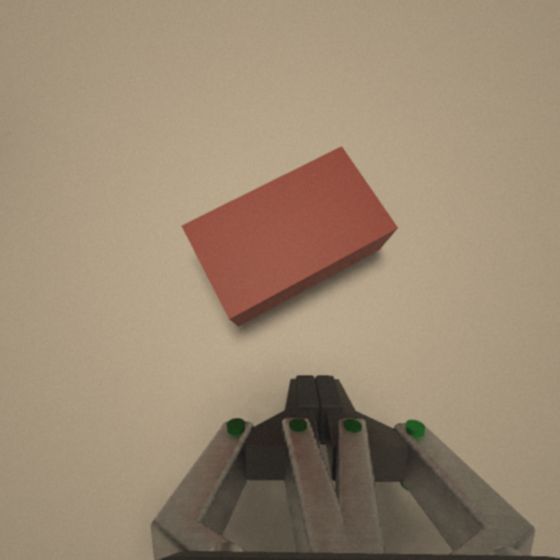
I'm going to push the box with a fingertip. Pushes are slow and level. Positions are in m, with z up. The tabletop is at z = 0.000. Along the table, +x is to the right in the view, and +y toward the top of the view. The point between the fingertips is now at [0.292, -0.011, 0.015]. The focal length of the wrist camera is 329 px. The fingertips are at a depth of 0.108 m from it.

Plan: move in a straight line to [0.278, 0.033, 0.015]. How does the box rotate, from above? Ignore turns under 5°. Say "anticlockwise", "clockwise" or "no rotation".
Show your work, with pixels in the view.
The push goes from [314, 392] to [273, 261].
In the view, it goes mostly up.
The center of mass is at [288, 238].
The push's line passes left of the center of mass.
Pushing up, left of the center of mass, turns it clockwise.
Answer: clockwise
